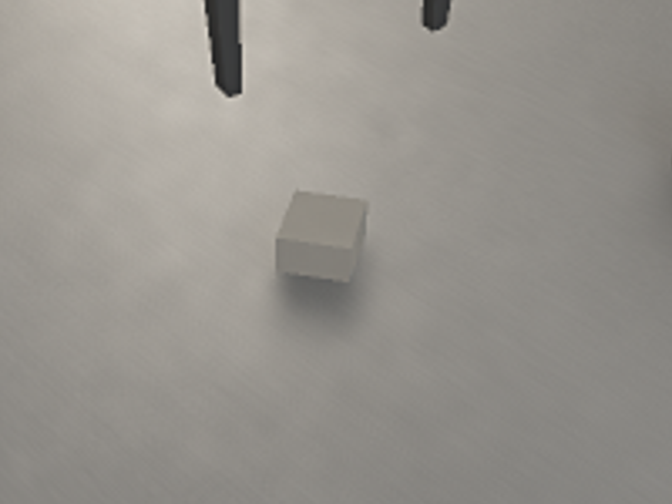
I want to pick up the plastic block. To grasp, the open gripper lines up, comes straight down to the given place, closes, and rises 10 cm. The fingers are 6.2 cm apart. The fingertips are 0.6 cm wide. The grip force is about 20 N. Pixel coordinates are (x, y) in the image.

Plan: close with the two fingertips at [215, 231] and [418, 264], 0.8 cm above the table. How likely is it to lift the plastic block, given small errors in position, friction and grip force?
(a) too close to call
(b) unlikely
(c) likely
c
